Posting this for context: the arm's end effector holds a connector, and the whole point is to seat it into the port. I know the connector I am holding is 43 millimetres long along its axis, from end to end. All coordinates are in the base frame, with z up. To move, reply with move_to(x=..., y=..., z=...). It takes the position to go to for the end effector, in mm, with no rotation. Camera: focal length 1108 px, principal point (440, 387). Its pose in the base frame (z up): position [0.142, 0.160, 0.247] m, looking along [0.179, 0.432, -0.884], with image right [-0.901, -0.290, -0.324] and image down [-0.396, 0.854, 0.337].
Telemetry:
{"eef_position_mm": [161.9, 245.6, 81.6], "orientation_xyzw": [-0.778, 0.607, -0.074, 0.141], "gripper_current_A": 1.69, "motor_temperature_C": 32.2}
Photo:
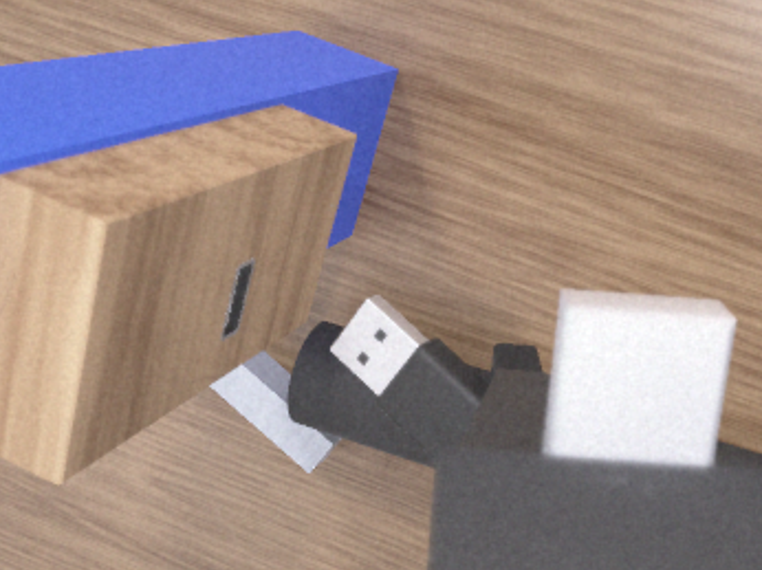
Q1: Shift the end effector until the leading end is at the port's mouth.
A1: move_to(x=178.6, y=245.6, z=91.8)
